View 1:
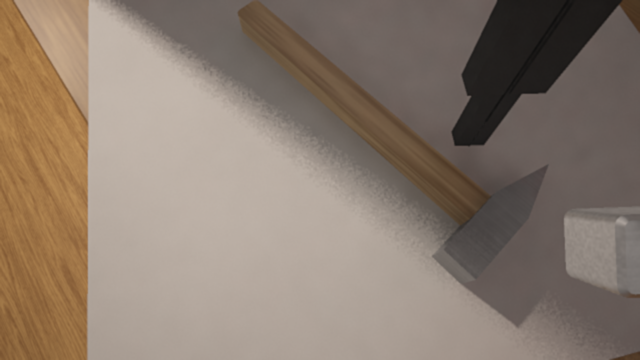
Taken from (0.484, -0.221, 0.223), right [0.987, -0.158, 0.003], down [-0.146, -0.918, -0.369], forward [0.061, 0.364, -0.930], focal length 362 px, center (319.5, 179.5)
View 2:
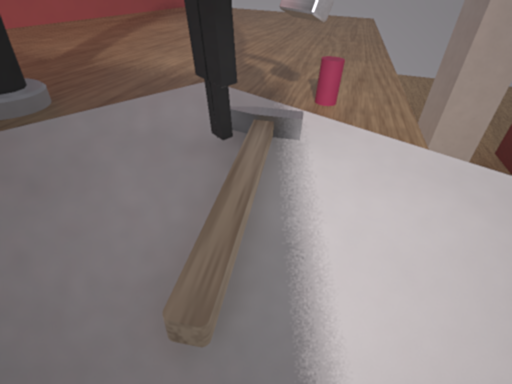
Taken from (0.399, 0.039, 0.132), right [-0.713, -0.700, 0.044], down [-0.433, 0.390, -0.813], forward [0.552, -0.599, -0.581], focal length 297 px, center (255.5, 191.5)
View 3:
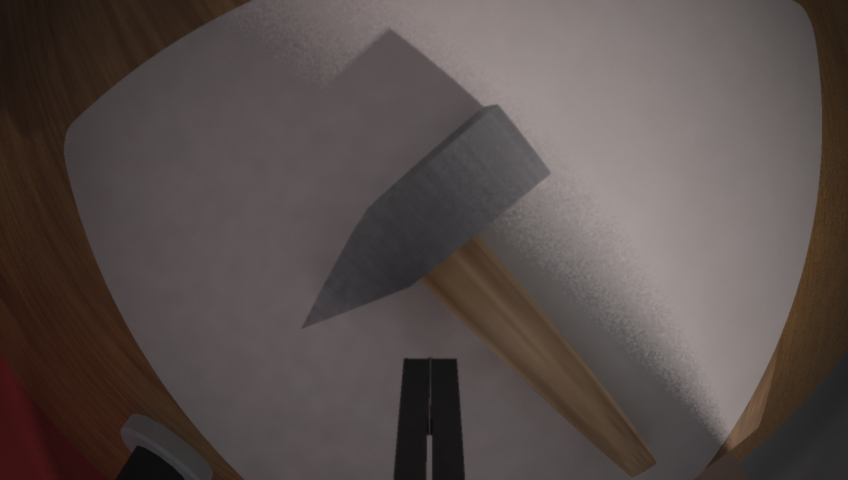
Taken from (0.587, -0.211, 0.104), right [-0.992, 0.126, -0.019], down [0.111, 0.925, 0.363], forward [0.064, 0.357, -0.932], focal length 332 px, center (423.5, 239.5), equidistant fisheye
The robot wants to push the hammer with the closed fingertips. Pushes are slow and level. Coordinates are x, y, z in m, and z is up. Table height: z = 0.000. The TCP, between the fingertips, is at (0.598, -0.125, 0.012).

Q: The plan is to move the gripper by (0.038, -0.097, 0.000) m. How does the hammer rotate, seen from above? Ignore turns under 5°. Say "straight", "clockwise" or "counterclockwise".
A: clockwise
